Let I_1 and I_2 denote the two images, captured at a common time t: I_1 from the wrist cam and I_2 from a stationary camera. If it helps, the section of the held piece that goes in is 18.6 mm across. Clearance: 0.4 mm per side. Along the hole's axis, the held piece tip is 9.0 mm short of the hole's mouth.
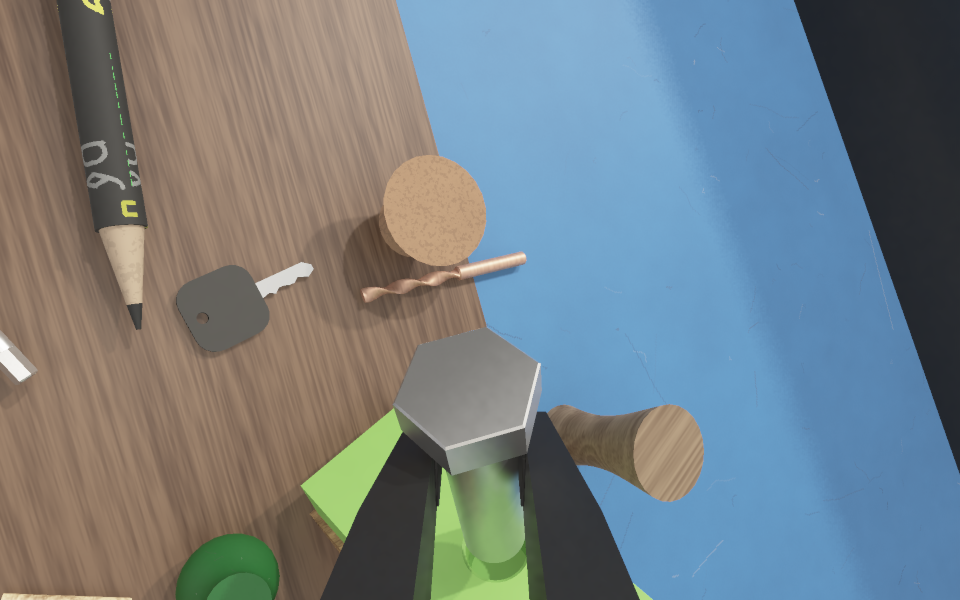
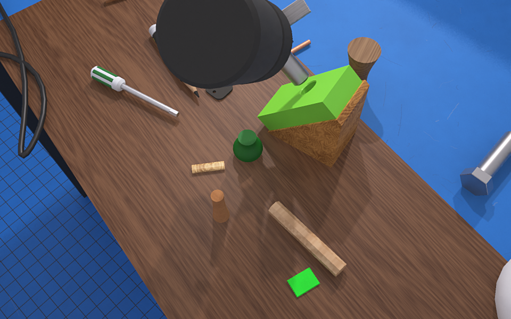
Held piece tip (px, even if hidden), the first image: [495, 534]
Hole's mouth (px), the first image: [496, 546]
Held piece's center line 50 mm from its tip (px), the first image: [479, 448]
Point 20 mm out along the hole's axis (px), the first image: [490, 519]
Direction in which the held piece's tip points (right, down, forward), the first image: [0.09, 0.69, 0.72]
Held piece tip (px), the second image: [302, 80]
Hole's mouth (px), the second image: [307, 87]
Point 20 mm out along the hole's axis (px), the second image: [295, 72]
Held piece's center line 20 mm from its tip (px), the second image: [290, 65]
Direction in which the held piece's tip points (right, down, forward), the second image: [0.64, 0.68, 0.36]
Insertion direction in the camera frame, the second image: [0.64, 0.68, 0.36]
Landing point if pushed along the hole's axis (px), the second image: [308, 87]
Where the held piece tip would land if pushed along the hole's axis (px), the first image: [497, 546]
